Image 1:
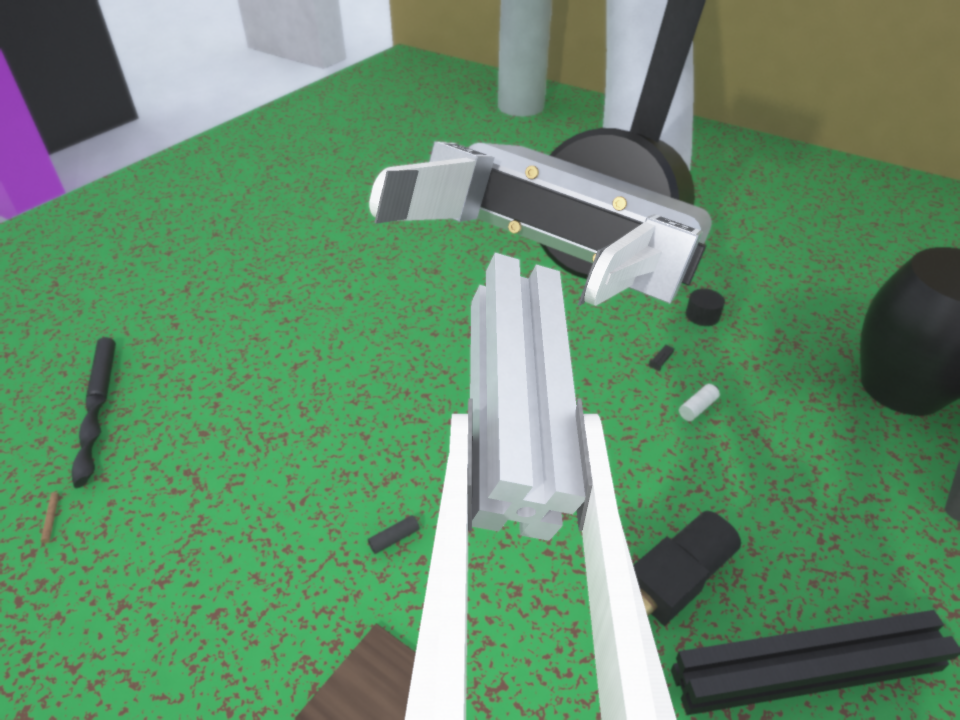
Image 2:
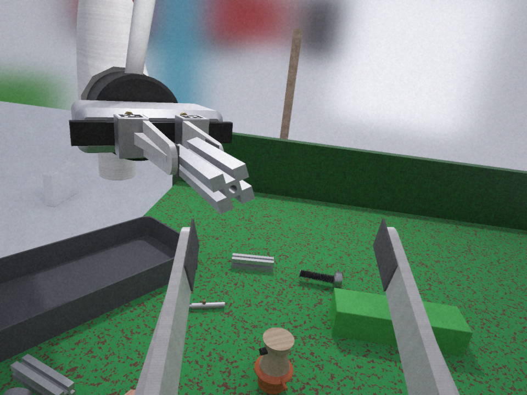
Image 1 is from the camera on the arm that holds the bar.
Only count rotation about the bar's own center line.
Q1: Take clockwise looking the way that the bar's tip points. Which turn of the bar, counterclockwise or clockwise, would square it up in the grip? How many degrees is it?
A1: 19.9 degrees counterclockwise

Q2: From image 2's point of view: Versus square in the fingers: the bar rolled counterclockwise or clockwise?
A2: Counterclockwise

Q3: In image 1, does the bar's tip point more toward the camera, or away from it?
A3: Away

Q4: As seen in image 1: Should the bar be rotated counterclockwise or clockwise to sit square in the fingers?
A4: Counterclockwise

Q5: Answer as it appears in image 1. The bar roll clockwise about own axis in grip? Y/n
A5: Yes
